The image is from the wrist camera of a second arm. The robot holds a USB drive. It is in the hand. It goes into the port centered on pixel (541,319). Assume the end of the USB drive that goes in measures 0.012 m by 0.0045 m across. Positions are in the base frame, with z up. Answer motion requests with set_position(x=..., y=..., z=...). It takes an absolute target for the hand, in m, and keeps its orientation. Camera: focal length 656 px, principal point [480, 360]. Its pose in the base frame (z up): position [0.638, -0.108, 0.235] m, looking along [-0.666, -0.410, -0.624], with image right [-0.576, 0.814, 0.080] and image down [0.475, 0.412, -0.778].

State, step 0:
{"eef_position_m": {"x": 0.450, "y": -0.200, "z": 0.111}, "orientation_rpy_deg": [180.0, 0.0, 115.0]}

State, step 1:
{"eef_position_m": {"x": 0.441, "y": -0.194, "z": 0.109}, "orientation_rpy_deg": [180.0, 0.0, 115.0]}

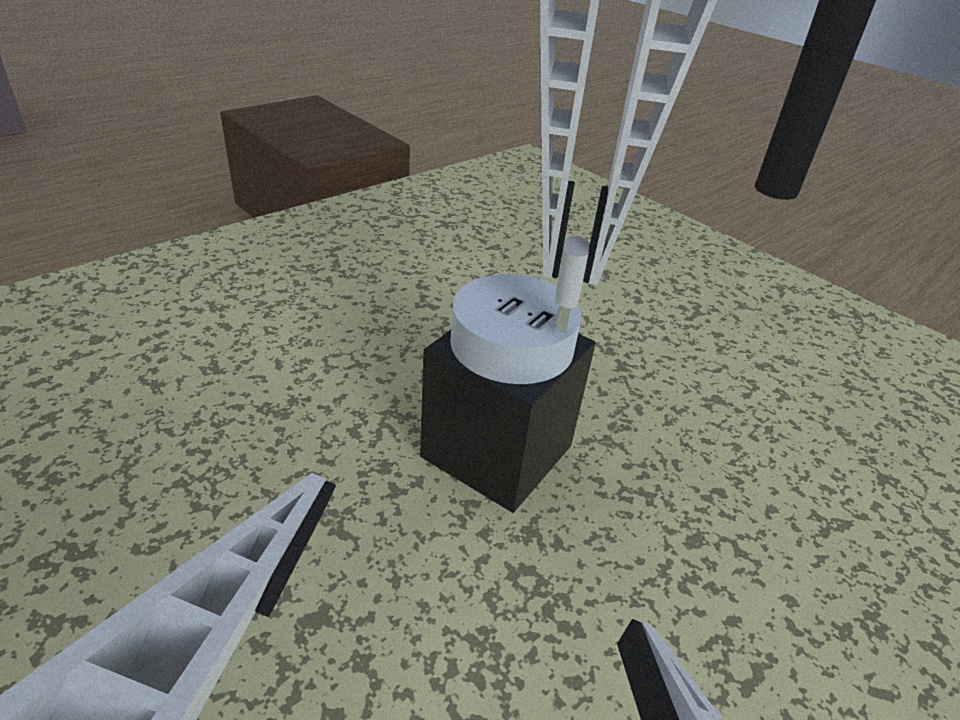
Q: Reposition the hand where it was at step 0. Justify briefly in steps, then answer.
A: Now at {"x": 0.441, "y": -0.194, "z": 0.109}
Move by {"x": 0.009, "y": -0.006, "z": 0.002}
x: 0.441 + 0.009 = 0.450
y: -0.194 - 0.006 = -0.200
z: 0.109 + 0.002 = 0.111
Answer: set_position(x=0.450, y=-0.200, z=0.111)

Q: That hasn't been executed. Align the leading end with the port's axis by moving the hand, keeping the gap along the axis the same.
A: set_position(x=0.442, y=-0.203, z=0.109)
